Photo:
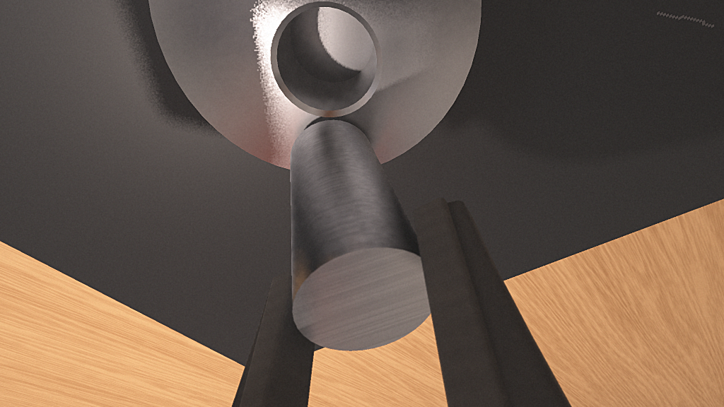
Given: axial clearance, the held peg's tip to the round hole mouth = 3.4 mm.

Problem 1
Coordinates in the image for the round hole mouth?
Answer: (326, 65)
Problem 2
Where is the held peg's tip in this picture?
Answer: (332, 159)
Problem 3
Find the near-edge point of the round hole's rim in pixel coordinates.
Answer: (333, 9)
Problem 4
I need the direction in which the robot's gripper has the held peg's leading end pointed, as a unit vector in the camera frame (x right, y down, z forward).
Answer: [-0.18, -0.54, 0.82]
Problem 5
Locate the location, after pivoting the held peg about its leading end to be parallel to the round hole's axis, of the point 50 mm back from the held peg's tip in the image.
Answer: (314, 323)
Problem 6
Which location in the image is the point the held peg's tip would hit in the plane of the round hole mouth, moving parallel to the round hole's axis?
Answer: (332, 153)
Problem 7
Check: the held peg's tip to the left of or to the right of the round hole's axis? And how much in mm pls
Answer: Right, 4.8 mm
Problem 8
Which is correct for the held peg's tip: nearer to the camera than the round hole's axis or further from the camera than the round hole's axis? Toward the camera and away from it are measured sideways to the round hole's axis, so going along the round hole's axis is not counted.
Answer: Further
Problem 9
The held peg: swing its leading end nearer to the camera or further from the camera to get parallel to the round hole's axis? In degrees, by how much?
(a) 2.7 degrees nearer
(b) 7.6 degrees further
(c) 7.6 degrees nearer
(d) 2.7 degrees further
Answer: c
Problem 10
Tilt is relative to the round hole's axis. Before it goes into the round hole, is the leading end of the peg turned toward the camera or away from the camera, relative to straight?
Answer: away
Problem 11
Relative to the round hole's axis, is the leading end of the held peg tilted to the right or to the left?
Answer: Left
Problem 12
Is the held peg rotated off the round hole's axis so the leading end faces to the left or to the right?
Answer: Left
